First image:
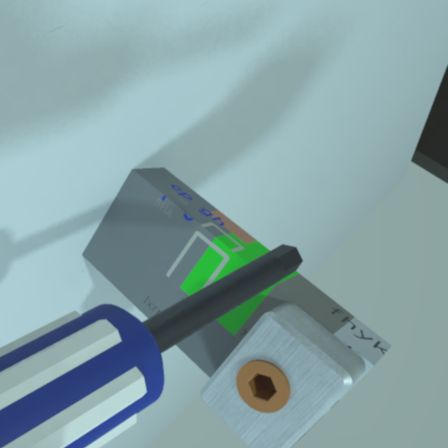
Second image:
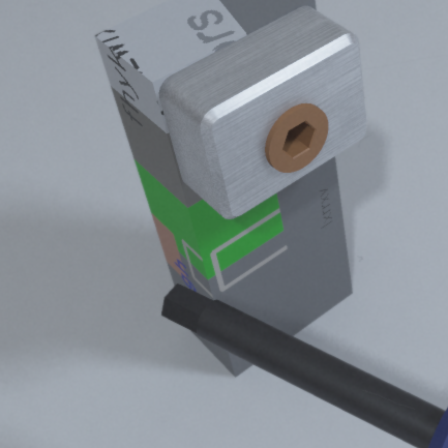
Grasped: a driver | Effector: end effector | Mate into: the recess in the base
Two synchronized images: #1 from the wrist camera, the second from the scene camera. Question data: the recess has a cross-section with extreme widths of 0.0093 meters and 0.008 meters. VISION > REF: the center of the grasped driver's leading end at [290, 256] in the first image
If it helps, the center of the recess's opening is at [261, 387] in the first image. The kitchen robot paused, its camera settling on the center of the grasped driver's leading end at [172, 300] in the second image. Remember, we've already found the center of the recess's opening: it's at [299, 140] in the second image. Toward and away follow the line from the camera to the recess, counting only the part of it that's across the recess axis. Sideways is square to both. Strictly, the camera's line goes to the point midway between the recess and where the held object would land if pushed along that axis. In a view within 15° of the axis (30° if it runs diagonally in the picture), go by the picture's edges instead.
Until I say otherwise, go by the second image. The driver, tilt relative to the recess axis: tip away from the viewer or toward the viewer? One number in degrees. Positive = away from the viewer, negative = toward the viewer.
-11.0
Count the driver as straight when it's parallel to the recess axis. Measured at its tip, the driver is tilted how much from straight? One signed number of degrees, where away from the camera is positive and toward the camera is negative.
-11.0°
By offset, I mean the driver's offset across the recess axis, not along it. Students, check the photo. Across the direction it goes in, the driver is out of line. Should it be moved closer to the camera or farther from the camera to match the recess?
Farther
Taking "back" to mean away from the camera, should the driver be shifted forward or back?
back
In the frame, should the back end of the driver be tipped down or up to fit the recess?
down
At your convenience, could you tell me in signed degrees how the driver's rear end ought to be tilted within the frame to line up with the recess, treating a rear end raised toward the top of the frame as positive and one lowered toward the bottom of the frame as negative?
-15.2°
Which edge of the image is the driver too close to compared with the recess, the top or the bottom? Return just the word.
bottom
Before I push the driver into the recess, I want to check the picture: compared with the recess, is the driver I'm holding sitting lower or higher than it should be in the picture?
lower
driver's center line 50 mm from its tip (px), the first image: [177, 322]
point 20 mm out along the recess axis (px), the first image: [235, 407]
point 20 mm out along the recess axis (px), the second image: [356, 183]
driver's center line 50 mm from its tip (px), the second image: [371, 399]
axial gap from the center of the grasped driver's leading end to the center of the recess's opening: 4.3 mm
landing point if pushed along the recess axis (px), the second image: [161, 289]
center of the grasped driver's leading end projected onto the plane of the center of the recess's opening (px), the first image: [295, 254]
